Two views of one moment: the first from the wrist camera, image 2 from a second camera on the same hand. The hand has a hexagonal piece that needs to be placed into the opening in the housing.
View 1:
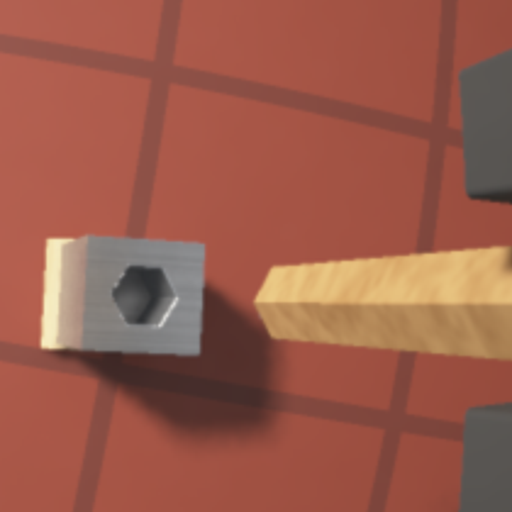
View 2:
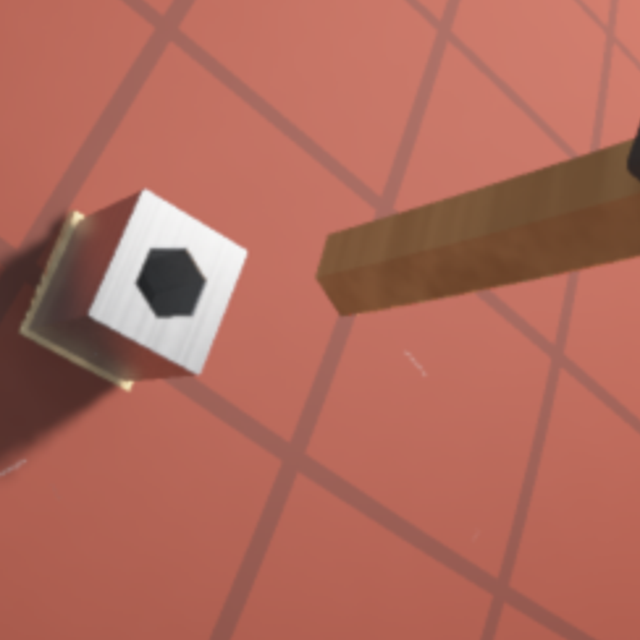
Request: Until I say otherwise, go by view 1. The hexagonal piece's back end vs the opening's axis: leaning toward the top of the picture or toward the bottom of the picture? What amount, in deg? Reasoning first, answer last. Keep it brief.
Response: Leading end at [290, 302]
30 mm back along its center line: [443, 303]
If it were straight, that would be at [443, 303]
The difference has a component of 0.3 px toward the top of the picture
At about 12.9 px/mm, that's 0.3 / 12.9 = 0.0 mm
Its back end leans asin(0.0 / 30) = 0° that way
=> 0 deg
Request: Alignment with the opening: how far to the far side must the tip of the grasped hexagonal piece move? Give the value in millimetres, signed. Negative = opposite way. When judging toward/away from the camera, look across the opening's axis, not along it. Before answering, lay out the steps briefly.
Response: View 1: leading end at [290, 302], opening at [144, 295]
View 2: leading end at [352, 273], opening at [171, 282]
Let g be the gap along the axis, d the offset away from view 1's camera, and s the offset downward in view 1
s ≈ 1.0 mm
In view 1 it looks 15.8 mm out along the axis: 0.26 g + 0.96 d - 0.01 s = 15.8
In view 2 it looks 15.8 mm out along the axis: 0.49 g - 0.54 d - 0.68 s = 15.8
Solving: g = 39.9 mm, d = 5.7 mm
=> -5.7
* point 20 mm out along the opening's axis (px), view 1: [186, 295]
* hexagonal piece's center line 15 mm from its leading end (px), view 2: [470, 244]
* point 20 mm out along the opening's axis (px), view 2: [258, 257]
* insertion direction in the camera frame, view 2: [-0.48, 0.26, 0.84]
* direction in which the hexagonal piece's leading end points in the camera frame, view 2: [-0.48, 0.26, 0.84]
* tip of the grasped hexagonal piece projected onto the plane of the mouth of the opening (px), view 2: [151, 319]
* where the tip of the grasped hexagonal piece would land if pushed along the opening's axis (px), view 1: [180, 302]
